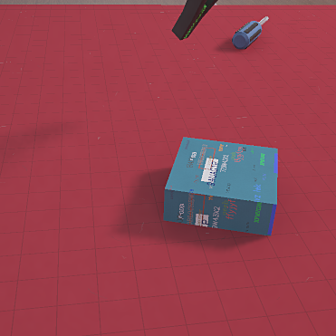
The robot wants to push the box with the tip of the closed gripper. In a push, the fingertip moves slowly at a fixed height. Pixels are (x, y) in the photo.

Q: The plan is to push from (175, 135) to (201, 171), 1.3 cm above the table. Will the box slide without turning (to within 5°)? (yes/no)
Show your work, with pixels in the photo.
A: In the photo, it goes mostly down.
The center of mass is at (223, 182).
The push's line passes left of the center of mass.
Pushing down, left of the center of mass, turns it counterclockwise.
Answer: no
